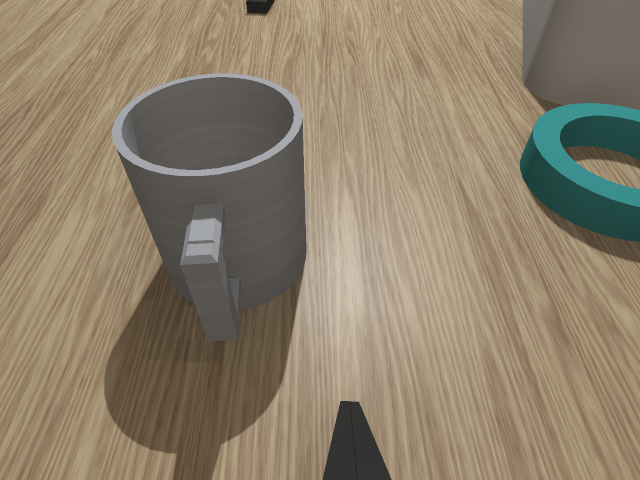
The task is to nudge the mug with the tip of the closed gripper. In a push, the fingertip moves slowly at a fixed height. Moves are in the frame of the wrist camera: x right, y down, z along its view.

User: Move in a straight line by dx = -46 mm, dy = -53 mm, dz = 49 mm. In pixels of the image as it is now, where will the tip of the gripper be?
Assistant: (250, 267)

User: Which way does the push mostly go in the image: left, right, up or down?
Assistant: up

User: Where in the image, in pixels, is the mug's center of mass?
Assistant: (226, 213)

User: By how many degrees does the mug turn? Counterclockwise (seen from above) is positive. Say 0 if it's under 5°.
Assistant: 0

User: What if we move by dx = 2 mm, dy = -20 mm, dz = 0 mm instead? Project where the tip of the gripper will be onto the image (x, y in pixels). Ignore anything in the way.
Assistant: (354, 362)
